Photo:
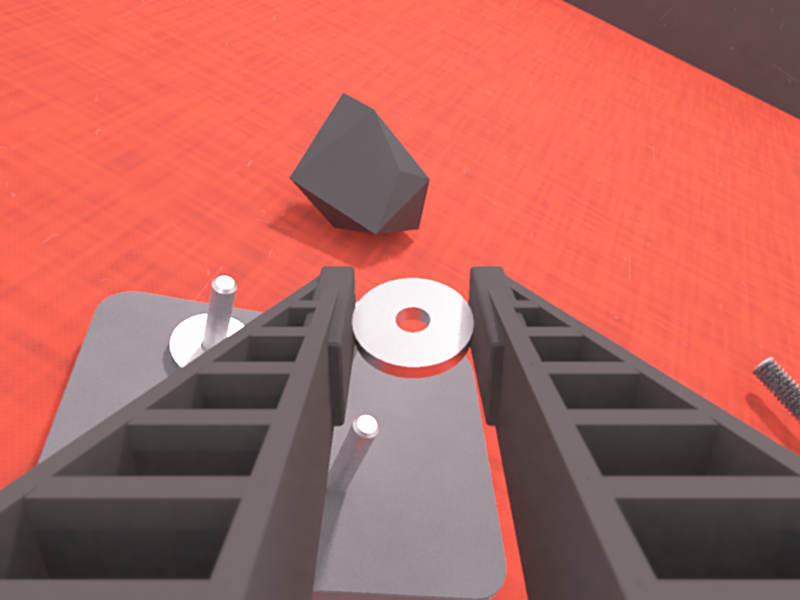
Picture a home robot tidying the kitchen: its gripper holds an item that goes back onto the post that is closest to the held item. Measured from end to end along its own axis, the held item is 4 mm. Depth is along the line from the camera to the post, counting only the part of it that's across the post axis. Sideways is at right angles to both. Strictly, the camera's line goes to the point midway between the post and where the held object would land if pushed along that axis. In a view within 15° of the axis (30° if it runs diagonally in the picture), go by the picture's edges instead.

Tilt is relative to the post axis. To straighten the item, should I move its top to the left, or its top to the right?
Top to the right
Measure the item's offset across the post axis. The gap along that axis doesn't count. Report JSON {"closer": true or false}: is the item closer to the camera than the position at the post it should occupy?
{"closer": false}
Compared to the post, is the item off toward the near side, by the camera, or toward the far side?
Toward the far side, 0.8 mm.
